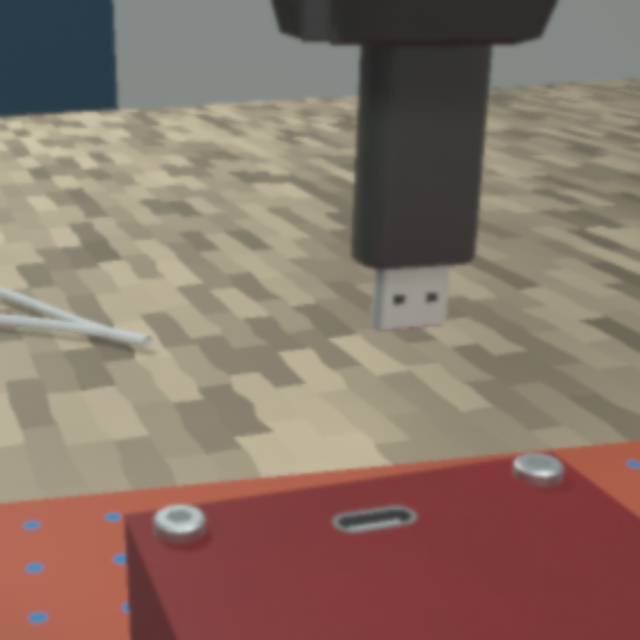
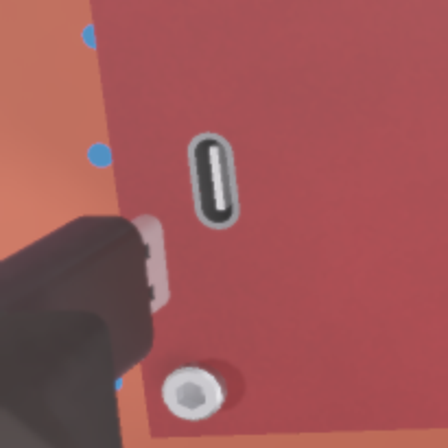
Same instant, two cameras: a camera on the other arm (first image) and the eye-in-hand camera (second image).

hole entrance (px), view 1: (374, 519)
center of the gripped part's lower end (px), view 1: (408, 325)
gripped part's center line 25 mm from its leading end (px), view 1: (424, 81)
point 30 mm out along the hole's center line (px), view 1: (386, 273)
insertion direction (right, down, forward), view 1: [0.02, 0.93, 0.36]
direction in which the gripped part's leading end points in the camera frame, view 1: [0.00, 0.95, 0.32]
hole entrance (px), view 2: (214, 181)
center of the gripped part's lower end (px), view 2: (152, 260)
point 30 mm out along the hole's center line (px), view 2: (73, 288)
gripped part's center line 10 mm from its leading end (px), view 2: (93, 300)
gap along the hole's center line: 25.5 mm
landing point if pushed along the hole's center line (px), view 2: (259, 173)
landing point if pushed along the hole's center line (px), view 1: (396, 537)
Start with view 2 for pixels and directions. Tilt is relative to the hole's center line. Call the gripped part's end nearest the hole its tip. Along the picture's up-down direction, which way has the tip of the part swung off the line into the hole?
Downward
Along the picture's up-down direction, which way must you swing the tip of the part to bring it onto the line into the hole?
Upward
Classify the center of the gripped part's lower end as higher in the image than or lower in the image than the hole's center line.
higher
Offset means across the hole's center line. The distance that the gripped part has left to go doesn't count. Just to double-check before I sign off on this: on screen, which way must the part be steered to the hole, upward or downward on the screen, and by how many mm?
Downward, 0.8 mm
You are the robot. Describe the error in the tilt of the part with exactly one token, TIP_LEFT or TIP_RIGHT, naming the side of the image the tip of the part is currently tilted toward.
TIP_RIGHT
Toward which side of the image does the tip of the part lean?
Right
